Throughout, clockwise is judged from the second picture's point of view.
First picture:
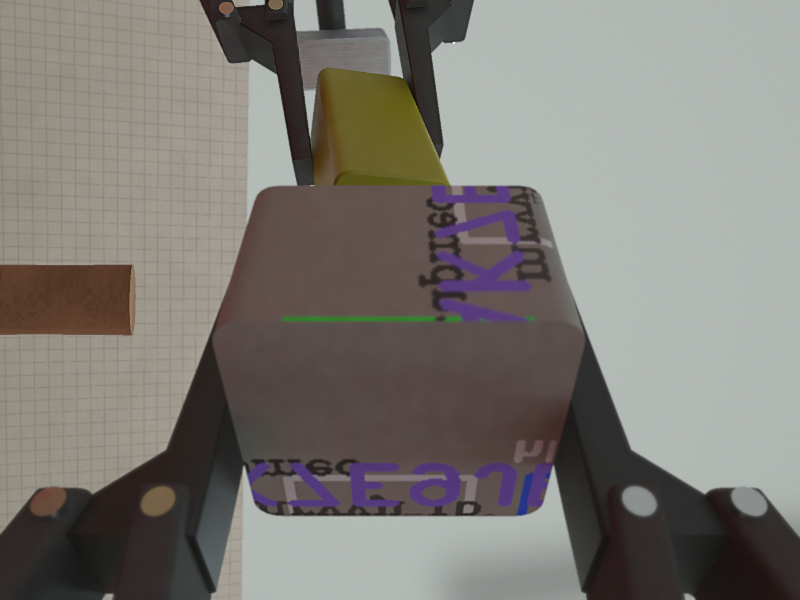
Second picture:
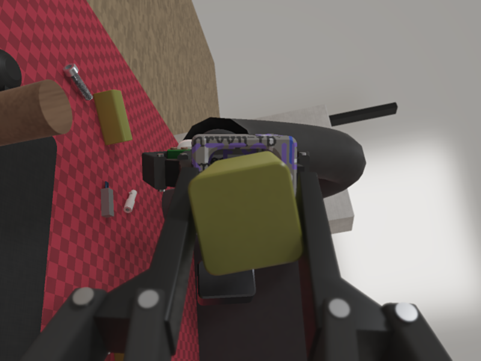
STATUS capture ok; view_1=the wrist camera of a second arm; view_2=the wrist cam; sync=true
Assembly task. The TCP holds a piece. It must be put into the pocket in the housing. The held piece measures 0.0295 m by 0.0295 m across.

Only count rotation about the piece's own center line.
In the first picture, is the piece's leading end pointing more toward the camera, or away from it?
toward
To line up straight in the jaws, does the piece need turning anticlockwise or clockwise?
clockwise
